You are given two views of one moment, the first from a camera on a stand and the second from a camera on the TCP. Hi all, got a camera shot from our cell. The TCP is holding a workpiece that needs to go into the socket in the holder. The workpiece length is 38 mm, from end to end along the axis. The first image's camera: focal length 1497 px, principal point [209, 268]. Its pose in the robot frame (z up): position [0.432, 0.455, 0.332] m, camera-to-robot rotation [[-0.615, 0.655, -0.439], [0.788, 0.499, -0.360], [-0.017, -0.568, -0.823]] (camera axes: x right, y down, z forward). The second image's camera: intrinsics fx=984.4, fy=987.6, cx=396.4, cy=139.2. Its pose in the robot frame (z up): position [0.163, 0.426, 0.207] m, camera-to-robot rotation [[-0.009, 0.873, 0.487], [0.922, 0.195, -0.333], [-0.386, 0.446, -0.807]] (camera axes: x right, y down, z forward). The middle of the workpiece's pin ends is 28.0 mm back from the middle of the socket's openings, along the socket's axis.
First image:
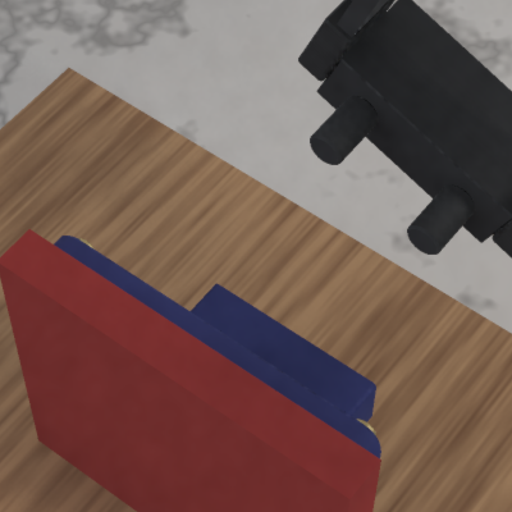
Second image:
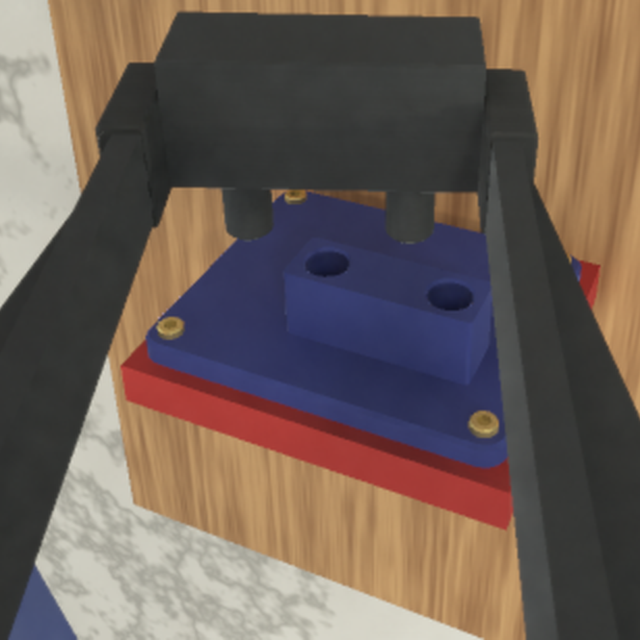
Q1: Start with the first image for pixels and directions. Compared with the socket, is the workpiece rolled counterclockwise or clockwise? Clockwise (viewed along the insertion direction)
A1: Counterclockwise
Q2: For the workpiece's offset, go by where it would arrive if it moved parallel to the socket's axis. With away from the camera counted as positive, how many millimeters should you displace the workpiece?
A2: 24 mm
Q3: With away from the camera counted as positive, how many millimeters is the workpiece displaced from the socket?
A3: -24 mm
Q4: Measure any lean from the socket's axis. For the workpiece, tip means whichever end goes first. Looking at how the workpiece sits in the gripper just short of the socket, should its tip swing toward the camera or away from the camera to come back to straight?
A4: Its tip should swing 4° toward the camera.
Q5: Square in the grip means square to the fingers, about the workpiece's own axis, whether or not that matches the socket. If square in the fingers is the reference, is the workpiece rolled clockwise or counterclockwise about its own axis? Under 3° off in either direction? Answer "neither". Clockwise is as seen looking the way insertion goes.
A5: neither
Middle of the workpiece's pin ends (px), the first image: [372, 196]
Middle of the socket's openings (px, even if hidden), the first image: [293, 349]
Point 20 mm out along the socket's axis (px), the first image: [346, 289]
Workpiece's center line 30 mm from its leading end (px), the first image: [454, 107]
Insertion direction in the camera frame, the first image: [-0.61, 0.66, -0.44]
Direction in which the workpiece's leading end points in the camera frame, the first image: [-0.64, 0.67, -0.38]
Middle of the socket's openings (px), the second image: [387, 277]
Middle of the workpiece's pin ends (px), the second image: [329, 229]
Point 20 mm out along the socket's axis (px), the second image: [387, 197]
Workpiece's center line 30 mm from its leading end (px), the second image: [325, 80]
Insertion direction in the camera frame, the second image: [-0.01, 0.87, 0.49]
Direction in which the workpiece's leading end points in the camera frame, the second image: [-0.01, 0.84, 0.54]
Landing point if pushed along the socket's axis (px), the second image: [333, 351]
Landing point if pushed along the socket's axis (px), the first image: [294, 283]
